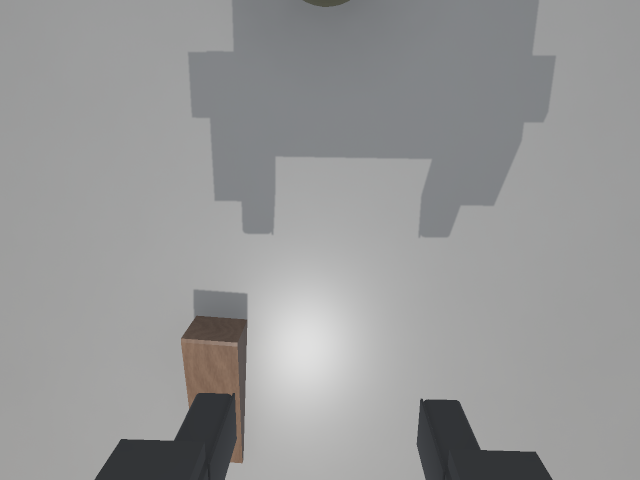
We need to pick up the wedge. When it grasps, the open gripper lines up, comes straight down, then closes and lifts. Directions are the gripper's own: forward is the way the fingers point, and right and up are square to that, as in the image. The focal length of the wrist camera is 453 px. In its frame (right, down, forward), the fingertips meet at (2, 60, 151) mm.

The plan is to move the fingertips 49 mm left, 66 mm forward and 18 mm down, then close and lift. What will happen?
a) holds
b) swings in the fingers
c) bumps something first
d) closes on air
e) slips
a

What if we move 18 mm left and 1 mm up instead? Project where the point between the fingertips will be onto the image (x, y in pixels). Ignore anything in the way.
(273, 414)

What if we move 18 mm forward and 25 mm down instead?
(326, 444)
